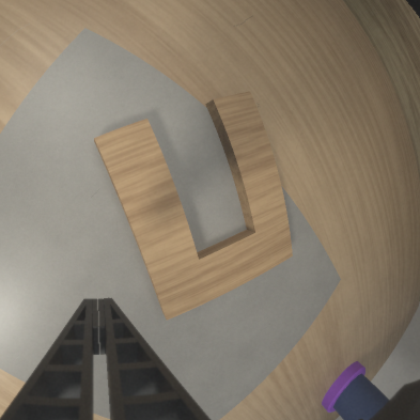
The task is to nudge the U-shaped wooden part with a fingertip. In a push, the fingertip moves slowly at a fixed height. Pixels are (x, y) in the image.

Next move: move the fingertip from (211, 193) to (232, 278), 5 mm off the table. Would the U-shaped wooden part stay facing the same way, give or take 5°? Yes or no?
Yes

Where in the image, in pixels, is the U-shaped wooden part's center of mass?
(216, 212)

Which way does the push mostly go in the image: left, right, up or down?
down
